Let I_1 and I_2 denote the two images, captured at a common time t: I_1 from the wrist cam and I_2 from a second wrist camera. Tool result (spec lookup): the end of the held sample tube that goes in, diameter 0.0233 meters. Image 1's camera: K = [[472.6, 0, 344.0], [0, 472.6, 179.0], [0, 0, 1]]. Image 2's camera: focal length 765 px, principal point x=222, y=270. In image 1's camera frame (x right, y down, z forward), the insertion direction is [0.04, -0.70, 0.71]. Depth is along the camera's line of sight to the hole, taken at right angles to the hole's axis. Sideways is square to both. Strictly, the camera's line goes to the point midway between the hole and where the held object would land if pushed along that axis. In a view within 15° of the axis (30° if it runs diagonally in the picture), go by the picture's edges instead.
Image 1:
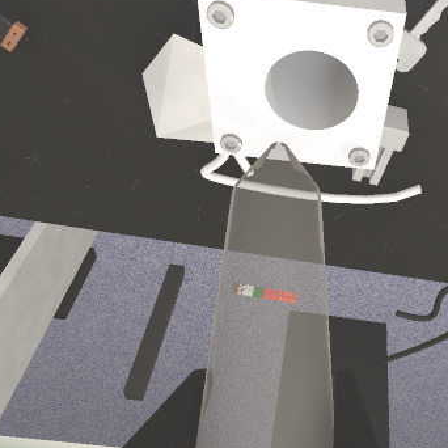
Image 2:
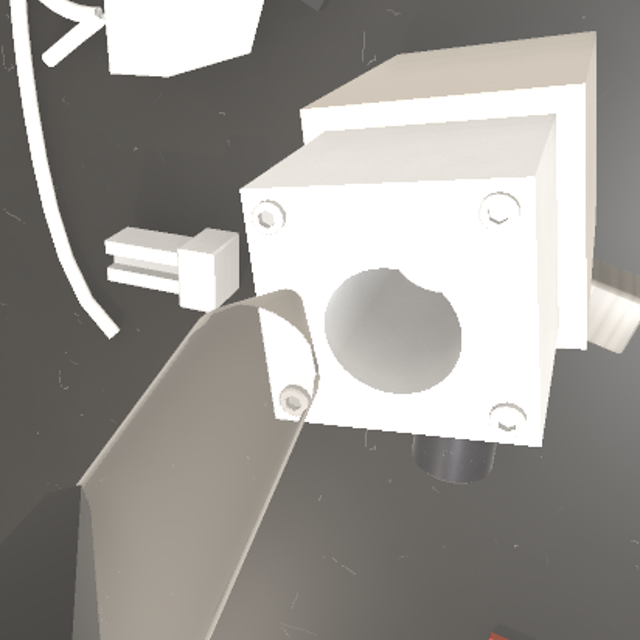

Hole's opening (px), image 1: x=311, y=92
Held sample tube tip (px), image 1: x=278, y=149
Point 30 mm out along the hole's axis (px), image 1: x=300, y=166
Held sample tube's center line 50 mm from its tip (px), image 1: x=273, y=293
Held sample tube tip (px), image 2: x=288, y=301
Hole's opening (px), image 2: x=390, y=332
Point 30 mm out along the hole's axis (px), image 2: x=343, y=416
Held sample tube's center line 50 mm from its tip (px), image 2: x=181, y=486
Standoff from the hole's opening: 5.5 mm
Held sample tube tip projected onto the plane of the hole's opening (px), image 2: x=298, y=290
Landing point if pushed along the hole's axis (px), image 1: x=281, y=137
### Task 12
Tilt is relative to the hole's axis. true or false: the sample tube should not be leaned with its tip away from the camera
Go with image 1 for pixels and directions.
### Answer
true
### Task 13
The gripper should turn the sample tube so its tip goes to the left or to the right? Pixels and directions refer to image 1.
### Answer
So the tip goes to the right.
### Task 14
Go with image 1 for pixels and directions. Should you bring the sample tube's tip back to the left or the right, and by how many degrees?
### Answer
The right, 6°
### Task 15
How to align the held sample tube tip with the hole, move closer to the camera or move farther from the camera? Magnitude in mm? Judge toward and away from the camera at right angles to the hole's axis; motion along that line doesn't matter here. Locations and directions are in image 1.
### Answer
Closer, 18.2 mm
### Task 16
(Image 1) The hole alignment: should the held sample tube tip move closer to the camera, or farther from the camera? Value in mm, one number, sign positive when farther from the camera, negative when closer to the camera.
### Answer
-18.2
